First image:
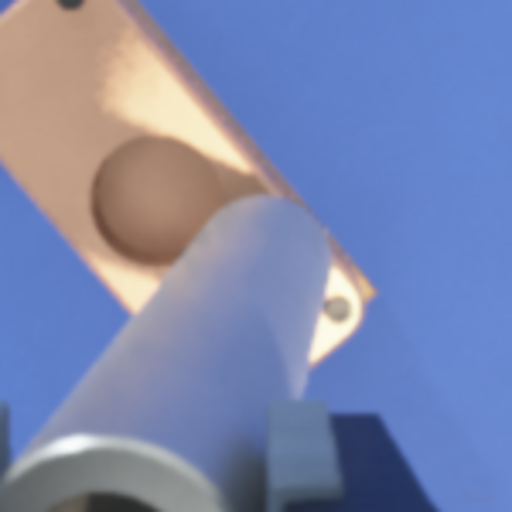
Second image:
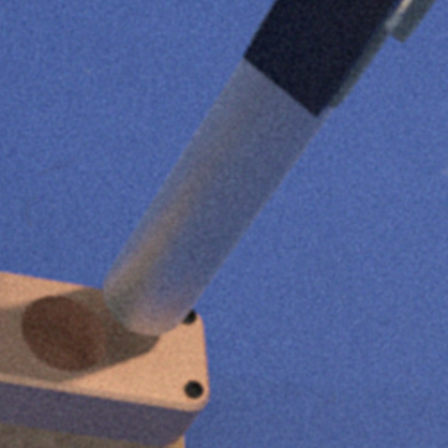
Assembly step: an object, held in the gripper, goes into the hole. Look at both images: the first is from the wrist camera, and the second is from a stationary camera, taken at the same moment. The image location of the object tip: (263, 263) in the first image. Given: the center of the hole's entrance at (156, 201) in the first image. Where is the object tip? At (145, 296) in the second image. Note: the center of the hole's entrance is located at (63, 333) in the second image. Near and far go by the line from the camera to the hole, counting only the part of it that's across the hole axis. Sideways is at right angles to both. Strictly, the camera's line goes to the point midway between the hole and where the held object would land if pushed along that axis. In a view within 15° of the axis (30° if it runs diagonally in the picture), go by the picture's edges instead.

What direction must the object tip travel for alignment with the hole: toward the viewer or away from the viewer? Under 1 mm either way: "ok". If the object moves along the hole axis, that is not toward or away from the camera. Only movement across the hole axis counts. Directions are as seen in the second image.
Toward
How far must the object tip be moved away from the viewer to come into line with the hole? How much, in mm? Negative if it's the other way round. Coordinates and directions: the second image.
-16.6
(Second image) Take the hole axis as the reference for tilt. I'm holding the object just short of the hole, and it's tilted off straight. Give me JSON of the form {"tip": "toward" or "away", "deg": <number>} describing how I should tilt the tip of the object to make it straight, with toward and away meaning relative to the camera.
{"tip": "toward", "deg": 6}
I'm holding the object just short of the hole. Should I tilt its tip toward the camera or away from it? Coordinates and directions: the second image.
Toward the camera.
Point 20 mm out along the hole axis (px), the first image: (149, 216)
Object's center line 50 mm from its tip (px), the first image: (230, 330)
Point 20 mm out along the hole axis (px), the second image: (90, 290)
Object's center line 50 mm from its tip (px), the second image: (213, 195)
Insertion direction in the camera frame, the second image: [-0.31, 0.53, 0.79]
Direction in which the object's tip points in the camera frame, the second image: [-0.26, 0.46, 0.85]
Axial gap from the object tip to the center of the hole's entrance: 10.6 mm
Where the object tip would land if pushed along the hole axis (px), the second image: (130, 318)
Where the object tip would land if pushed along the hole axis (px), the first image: (263, 253)
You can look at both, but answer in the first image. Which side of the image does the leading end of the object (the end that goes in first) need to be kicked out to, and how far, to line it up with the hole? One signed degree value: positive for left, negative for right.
6°
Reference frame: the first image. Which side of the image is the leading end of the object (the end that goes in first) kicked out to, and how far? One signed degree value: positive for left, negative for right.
-6°
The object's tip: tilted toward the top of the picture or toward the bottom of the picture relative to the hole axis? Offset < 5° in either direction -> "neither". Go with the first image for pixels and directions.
neither
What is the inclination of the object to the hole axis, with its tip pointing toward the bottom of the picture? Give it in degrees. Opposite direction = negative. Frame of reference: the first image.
-1
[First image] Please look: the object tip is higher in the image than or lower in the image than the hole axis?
Lower
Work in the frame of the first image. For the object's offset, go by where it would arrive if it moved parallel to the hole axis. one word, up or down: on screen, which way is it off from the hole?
down
